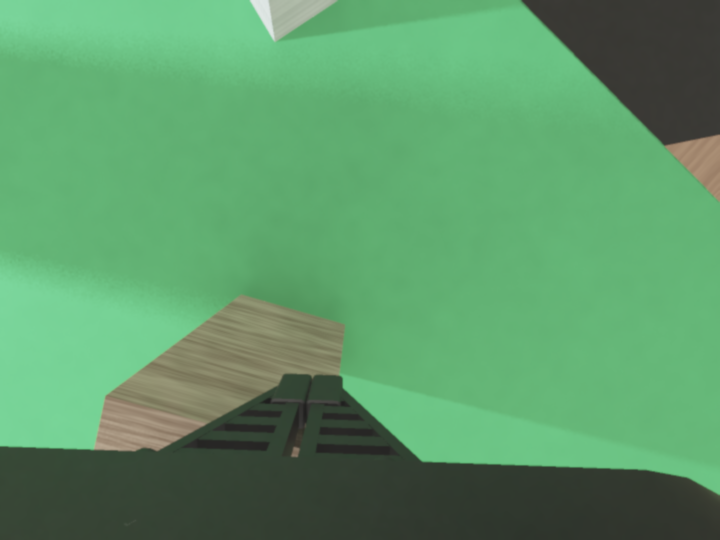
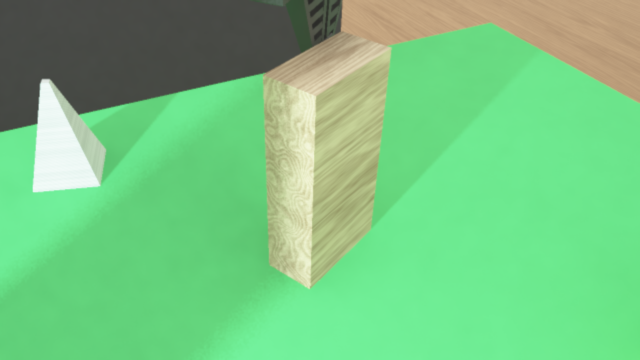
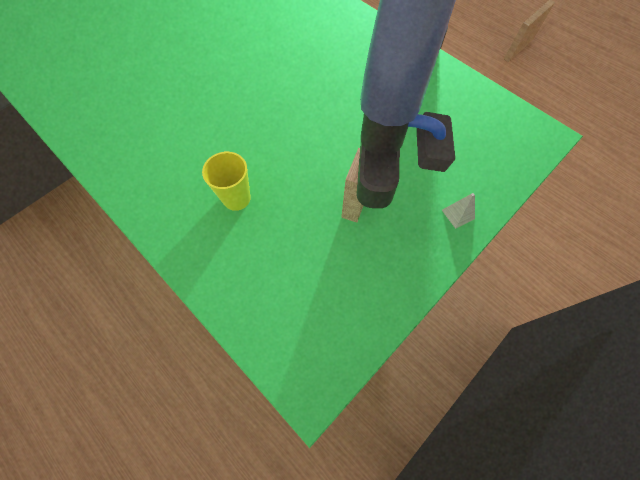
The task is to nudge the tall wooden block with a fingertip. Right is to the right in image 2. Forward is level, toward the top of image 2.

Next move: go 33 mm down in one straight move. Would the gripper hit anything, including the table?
Yes
